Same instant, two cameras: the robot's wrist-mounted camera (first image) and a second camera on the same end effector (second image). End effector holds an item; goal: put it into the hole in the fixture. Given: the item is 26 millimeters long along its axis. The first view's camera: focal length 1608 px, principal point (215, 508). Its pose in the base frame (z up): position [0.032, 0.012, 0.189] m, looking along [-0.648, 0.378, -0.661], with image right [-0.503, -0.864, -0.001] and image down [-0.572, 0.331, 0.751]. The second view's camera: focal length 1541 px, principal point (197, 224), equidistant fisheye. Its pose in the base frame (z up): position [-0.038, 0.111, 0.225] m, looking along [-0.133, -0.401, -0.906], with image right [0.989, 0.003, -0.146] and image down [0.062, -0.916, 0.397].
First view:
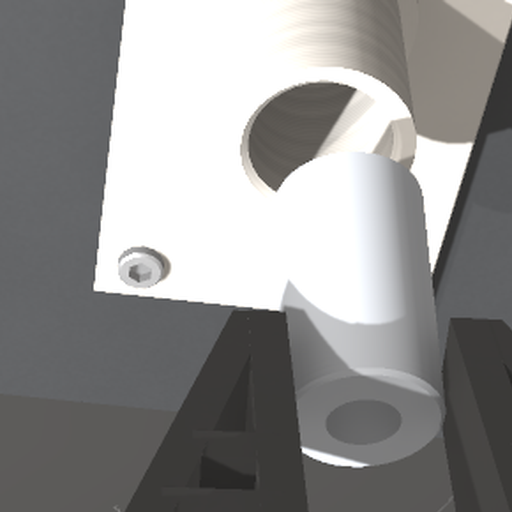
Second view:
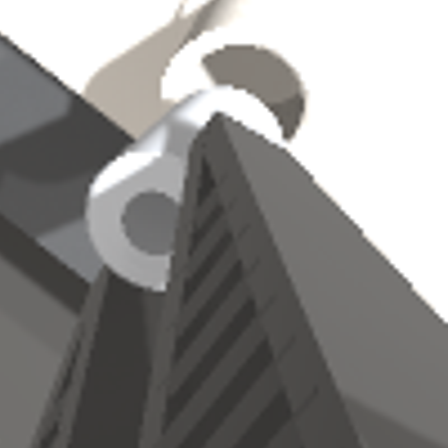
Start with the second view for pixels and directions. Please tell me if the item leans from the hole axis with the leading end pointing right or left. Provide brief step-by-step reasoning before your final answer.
Leading end at (222, 148)
20 mm back along its center line: (171, 204)
If it were straight, that would be at (195, 218)
The difference has a component of 27.7 px left
At about 10.0 px/mm, that's 27.7 / 10.0 = 2.8 mm
Its back end leans asin(2.8 / 20) = 8° that way, so its leading end points right
Final answer: Right
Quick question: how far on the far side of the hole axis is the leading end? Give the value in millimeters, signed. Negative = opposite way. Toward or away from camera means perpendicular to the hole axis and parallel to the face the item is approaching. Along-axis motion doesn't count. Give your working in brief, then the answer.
The second view: leading end at (222, 148), hole at (241, 105)
The first view: leading end at (348, 206), hole at (321, 149)
Let g be the gap along the axis, d the offset away from the second view's camera, and s the offset to the right in the second view
s ≈ -0.4 mm
In the second view it looks 5.3 mm out along the axis: 0.35 g + 0.94 d = 5.3
In the first view it looks 5.6 mm out along the axis: 0.59 g - 0.08 d - 0.8 s = 5.6
Solving: g = 9.2 mm, d = 2.2 mm
Final answer: 2.2
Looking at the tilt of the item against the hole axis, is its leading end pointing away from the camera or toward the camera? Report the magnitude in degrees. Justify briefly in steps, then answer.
Leading end at (222, 148)
20 mm back along its center line: (171, 204)
If it were straight, that would be at (195, 218)
The difference has a component of 4.0 px toward the camera
At about 9.08 px/mm, that's 4.0 / 9.08 = 0.4 mm
Its back end leans asin(0.4 / 20) = 1° that way, so its leading end points away from the camera
Final answer: Away, 1°
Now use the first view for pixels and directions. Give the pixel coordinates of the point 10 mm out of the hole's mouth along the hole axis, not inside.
(325, 212)
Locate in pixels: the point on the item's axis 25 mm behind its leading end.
(362, 415)
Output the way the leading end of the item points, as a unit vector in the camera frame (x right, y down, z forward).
[-0.01, -0.84, 0.55]
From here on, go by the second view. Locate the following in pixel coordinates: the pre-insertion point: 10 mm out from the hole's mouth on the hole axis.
(230, 134)
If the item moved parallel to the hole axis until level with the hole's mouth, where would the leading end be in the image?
(232, 121)
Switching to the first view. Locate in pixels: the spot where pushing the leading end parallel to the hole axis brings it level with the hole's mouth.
(343, 148)
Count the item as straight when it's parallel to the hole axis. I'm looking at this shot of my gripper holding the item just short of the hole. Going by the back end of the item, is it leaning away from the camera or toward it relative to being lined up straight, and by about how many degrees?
Away from the camera, 8°
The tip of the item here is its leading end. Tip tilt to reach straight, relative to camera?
8° away from the camera.
